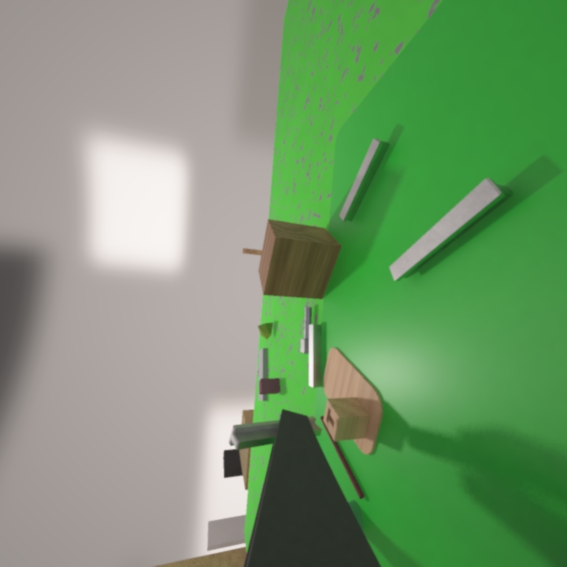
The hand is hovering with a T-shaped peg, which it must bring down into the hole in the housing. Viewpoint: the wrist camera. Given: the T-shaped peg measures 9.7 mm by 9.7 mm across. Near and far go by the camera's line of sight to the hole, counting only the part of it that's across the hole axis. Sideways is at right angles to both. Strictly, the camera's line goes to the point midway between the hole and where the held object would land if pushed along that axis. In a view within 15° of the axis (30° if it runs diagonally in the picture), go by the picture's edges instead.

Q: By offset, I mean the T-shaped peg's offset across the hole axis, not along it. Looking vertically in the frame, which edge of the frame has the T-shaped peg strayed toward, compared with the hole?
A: The bottom edge
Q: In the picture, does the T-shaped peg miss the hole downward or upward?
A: It misses downward in the picture.
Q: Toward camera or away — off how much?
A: 2.6 mm away from the camera.
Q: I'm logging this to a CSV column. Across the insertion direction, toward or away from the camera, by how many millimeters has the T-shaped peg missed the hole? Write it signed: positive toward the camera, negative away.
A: -2.6
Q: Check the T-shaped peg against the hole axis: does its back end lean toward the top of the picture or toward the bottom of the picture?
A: down
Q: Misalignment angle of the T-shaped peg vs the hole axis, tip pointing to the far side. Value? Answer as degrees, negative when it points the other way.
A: 21
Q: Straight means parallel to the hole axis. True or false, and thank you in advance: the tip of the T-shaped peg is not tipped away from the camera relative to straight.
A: False
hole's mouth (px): (330, 419)
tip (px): (316, 427)
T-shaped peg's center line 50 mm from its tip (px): (250, 437)
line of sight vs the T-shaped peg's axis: 47°
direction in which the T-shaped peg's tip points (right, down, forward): [0.80, 0.23, 0.56]
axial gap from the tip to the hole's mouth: 0.94 cm
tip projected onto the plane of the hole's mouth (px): (329, 426)
